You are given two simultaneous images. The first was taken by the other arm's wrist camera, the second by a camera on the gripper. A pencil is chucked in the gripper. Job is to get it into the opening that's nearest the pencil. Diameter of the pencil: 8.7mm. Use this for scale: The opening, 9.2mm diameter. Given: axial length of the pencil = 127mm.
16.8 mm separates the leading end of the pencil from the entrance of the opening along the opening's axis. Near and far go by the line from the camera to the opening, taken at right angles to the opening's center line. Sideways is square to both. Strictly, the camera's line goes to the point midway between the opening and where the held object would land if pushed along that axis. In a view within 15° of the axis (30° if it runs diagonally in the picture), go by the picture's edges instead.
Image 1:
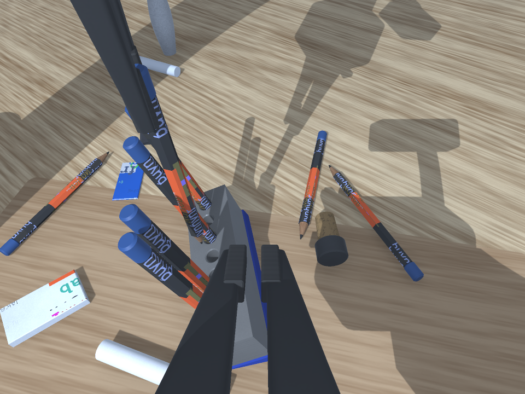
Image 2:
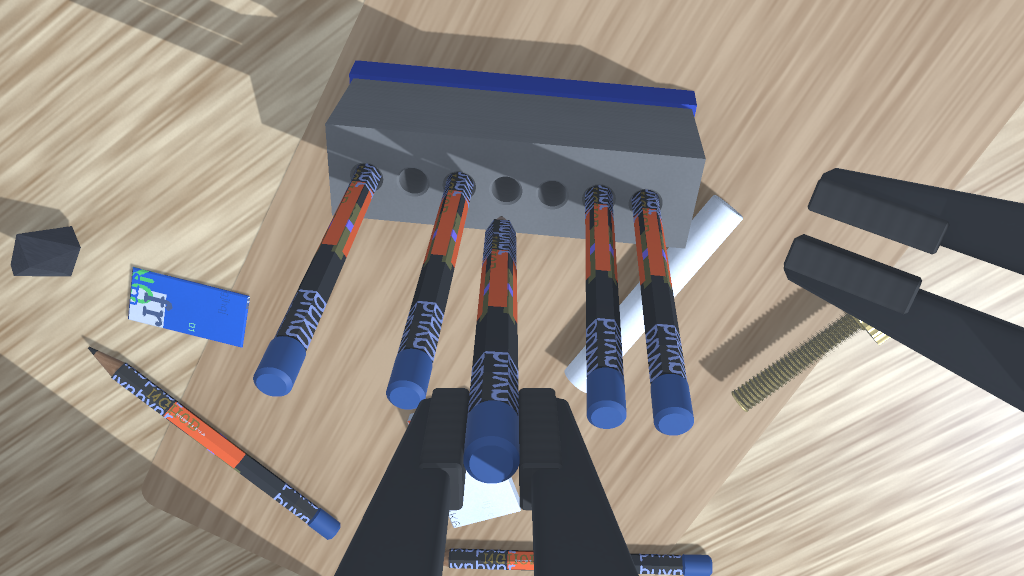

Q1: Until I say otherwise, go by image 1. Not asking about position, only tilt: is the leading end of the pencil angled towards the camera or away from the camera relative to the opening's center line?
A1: away
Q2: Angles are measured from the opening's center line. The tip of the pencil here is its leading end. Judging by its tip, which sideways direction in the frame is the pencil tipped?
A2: Left
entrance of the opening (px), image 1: (212, 255)
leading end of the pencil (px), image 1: (201, 243)
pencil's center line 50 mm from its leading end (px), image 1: (183, 196)
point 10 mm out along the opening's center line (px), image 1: (206, 248)
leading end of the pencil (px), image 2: (501, 217)
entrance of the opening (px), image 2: (505, 190)
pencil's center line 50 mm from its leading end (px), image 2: (498, 278)
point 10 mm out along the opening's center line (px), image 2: (503, 206)
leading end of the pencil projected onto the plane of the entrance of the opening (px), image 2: (505, 189)
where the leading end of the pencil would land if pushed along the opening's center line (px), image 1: (212, 255)
